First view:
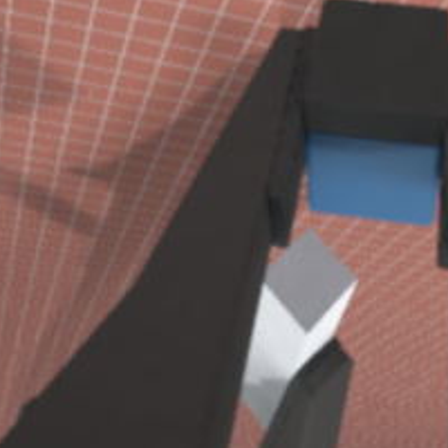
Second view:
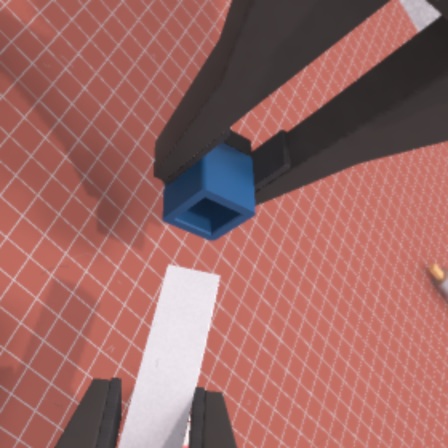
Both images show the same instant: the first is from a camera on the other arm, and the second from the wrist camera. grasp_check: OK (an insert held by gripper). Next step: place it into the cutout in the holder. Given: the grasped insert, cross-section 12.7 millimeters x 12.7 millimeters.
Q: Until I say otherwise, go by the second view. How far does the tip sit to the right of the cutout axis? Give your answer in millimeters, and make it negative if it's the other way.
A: -4.2
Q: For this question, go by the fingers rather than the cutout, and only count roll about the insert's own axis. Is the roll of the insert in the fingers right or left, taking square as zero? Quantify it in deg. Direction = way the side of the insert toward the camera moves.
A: left, 0.2°
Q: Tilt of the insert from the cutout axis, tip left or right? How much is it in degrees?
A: right, 12.0°
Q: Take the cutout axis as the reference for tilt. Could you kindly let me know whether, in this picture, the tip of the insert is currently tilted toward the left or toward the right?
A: The tip is tilted toward the right.
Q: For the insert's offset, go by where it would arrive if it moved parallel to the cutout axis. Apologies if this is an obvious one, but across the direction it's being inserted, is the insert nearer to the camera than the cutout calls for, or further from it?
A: nearer
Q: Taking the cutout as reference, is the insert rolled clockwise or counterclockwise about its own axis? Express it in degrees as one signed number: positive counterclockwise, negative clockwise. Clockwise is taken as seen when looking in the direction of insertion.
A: 35.6
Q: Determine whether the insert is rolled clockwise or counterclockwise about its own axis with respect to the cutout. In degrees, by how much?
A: counterclockwise, 35.6°
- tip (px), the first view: x=308, y=278
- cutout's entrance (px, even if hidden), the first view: x=376, y=161
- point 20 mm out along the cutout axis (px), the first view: x=373, y=227
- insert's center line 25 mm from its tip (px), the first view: x=293, y=321
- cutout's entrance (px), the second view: x=208, y=217
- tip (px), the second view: x=192, y=281
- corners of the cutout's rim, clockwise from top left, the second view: x=176, y=219, x=205, y=198, x=241, y=214, x=211, y=234
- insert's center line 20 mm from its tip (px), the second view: x=174, y=356
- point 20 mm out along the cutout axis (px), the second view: x=209, y=277
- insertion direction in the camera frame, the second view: [0.05, -0.87, 0.49]
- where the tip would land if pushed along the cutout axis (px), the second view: x=193, y=192
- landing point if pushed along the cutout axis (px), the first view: x=304, y=191
